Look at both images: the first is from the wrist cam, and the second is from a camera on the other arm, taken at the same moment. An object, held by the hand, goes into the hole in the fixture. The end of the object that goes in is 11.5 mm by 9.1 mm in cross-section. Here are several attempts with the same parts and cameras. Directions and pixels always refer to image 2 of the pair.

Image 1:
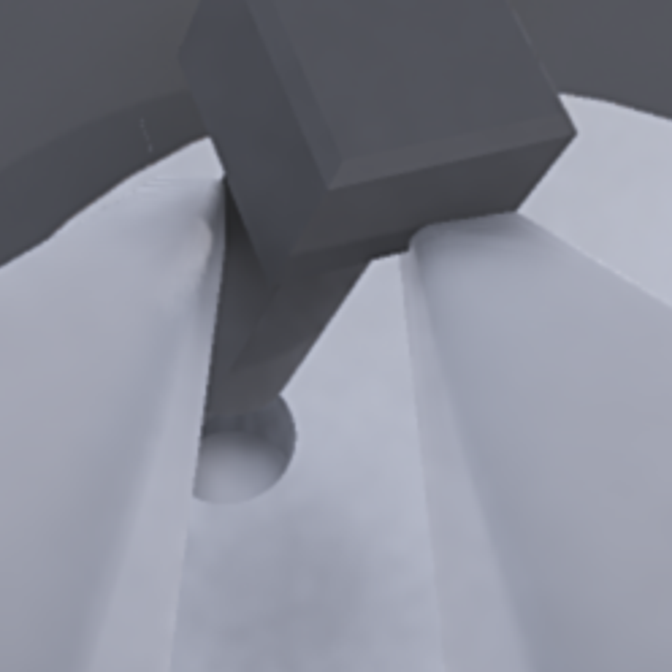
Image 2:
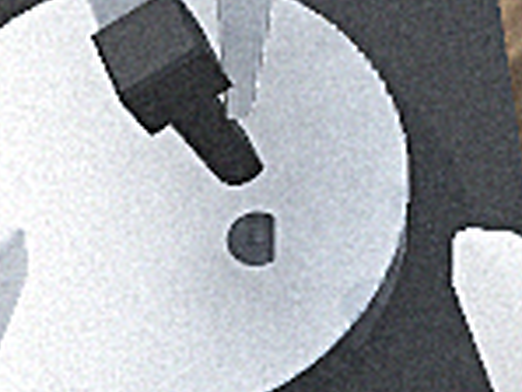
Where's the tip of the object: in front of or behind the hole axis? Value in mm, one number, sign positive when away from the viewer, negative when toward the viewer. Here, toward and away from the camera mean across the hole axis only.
3.6
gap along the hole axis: 26.6 mm

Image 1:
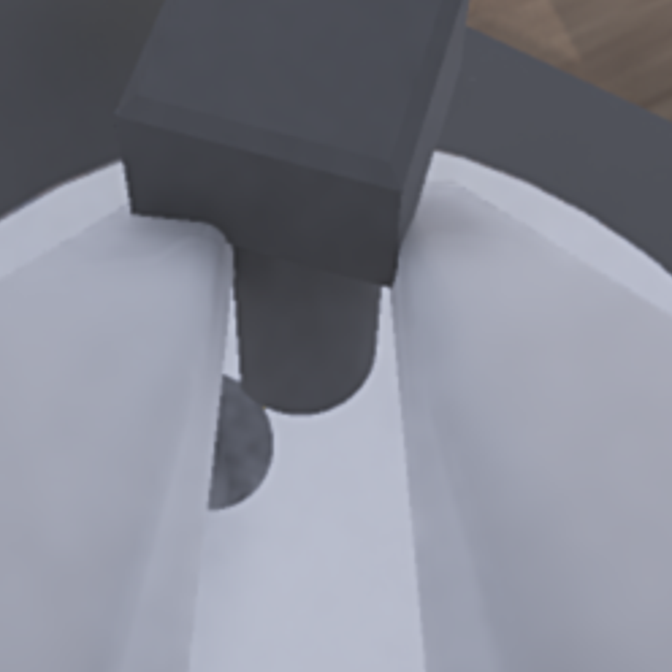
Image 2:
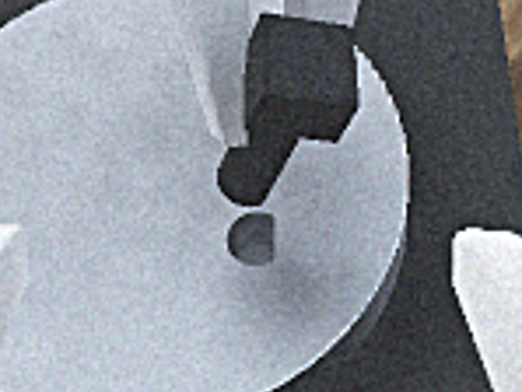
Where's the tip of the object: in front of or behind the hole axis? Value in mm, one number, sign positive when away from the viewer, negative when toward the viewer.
-0.3
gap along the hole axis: 24.9 mm
